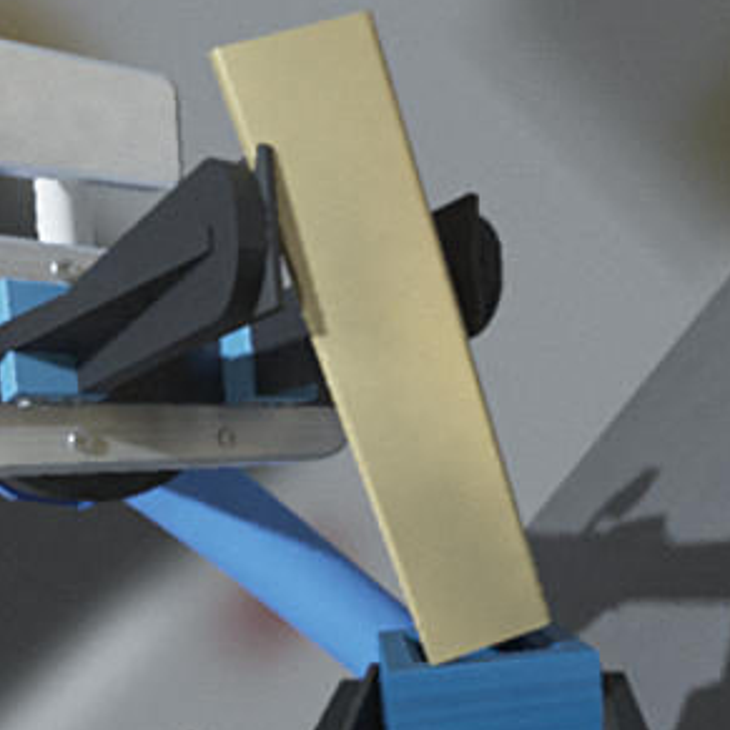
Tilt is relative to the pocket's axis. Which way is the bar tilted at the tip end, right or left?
Right

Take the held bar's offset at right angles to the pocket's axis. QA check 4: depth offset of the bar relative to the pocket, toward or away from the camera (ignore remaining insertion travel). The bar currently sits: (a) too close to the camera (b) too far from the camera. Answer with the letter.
a

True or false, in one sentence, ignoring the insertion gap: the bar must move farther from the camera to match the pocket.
True, it must move farther from the camera.

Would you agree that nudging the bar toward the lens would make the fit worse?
Yes

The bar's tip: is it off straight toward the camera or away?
Away, by 15°.

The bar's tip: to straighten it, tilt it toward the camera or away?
Toward, by 15°.

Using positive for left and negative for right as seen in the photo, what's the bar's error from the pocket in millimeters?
-1 mm

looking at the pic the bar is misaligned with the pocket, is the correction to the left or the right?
to the left

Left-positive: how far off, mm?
-1 mm

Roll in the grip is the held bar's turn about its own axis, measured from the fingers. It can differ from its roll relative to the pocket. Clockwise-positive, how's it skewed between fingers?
+30°

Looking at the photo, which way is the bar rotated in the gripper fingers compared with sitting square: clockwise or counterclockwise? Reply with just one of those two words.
clockwise

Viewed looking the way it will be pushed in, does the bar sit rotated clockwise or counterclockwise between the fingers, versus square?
clockwise
